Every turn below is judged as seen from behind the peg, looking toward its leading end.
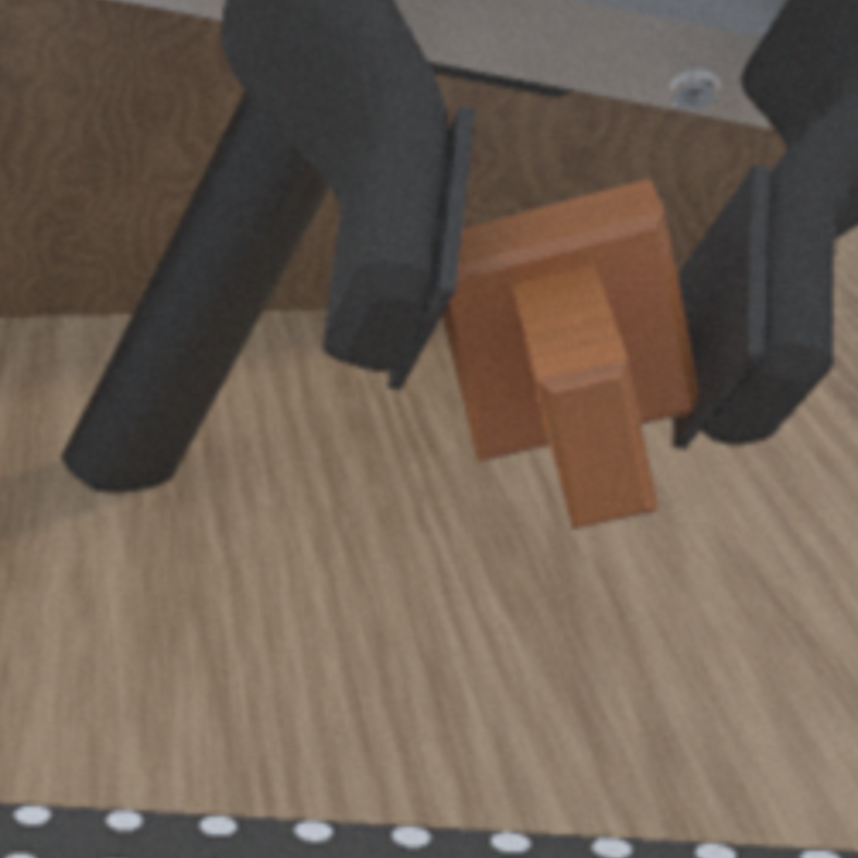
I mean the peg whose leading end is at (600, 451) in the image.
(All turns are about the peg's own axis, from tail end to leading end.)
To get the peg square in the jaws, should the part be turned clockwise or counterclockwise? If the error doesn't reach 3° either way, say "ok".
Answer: Counterclockwise
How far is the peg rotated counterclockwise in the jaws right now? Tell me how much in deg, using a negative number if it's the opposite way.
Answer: -29
